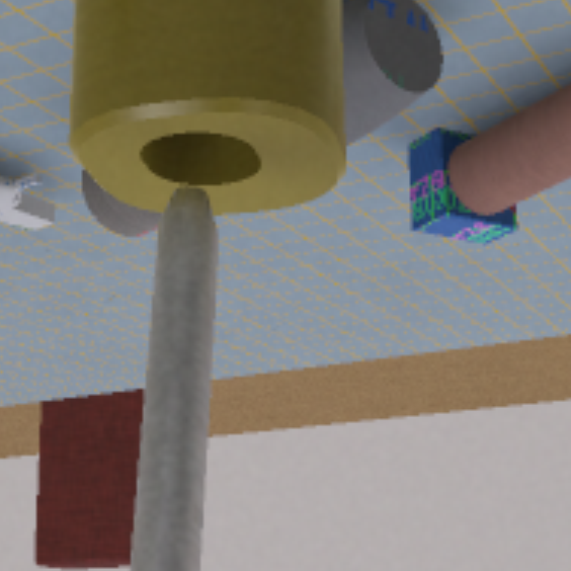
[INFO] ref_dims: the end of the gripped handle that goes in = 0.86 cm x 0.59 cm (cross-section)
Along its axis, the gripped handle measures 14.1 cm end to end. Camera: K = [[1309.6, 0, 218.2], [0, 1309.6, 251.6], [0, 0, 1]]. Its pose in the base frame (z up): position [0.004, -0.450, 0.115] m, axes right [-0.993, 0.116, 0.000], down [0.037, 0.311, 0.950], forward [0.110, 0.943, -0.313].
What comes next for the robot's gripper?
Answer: Tilt the gripped handle's rear end 3° right and 9° away from the camera, pivoting on its leading end. Roll it 5° counterclockwise, as seen from its rear end. Shift the gripped handle 4.3 mm away from the camera. Then push it straight in.

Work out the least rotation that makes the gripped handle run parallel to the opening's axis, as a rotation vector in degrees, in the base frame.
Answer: [-10, -2, 0]

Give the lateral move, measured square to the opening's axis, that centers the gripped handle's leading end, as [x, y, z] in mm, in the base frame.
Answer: [-0.4, 4.4, 0.0]

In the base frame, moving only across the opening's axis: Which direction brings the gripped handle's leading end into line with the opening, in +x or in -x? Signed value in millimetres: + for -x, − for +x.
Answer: 0.4

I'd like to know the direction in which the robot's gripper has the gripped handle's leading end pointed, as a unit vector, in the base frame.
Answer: [-0.03, 0.17, -0.99]
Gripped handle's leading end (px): (191, 198)
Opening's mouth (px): (201, 160)
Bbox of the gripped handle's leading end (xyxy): [173, 186, 209, 210]
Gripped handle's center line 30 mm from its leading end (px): (172, 474)
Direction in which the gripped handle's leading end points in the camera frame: [0.05, -0.89, 0.46]
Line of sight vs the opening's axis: 68°
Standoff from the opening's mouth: 6.1 mm
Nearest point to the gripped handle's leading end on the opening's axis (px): (201, 212)
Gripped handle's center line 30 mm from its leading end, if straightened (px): (189, 485)
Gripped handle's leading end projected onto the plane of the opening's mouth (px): (192, 144)
